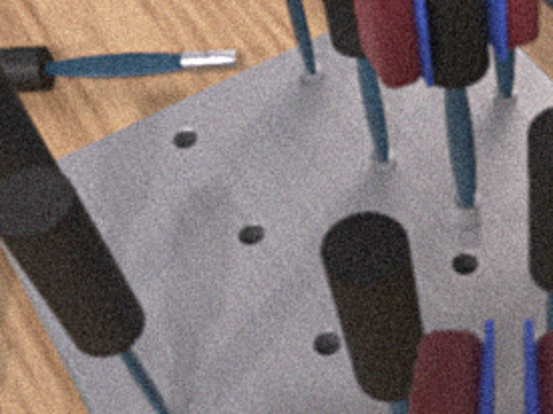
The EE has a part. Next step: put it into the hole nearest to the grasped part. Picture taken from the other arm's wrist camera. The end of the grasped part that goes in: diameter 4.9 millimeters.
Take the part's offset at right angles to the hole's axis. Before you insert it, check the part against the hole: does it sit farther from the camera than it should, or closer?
Closer
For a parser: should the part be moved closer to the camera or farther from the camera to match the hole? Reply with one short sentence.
It should be moved farther from the camera.
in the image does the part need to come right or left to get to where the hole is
left
